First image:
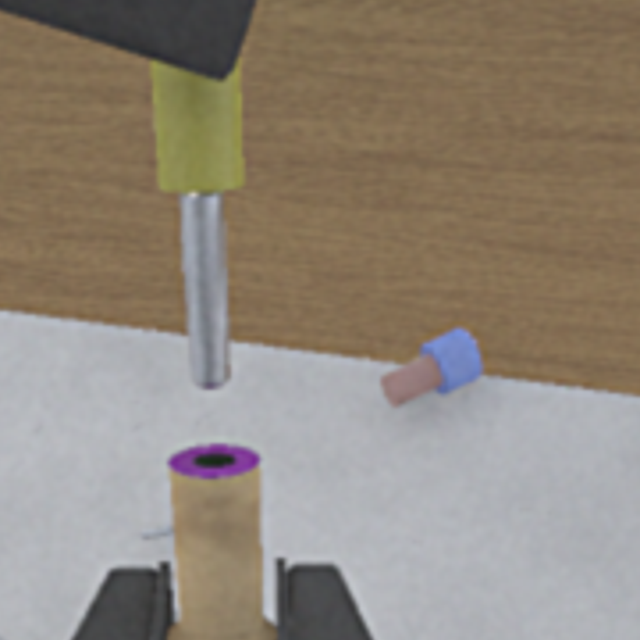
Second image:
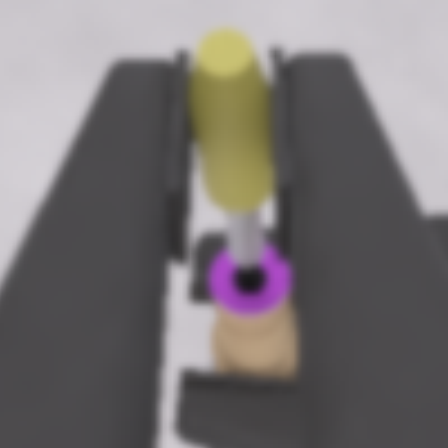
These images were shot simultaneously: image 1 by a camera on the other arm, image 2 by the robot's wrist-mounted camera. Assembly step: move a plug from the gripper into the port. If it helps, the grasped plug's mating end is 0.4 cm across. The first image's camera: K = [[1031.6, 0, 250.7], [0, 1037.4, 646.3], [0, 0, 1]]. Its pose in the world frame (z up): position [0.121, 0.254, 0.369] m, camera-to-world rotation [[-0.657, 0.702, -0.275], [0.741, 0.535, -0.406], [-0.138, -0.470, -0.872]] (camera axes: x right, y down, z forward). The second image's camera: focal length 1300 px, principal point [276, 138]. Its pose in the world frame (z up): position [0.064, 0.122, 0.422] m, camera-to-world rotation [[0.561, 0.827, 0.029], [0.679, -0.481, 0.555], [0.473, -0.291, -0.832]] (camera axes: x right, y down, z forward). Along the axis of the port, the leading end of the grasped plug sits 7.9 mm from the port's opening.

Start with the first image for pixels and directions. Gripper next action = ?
It's lined up and straight, so slide it straight in.
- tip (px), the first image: [210, 384]
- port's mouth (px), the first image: [214, 460]
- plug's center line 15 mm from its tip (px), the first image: [203, 222]
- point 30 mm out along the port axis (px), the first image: [198, 134]
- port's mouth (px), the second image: [249, 279]
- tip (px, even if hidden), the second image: [247, 252]
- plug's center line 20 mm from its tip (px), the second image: [238, 171]
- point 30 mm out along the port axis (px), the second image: [237, 161]
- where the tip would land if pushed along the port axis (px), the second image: [249, 279]
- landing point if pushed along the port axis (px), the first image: [214, 460]
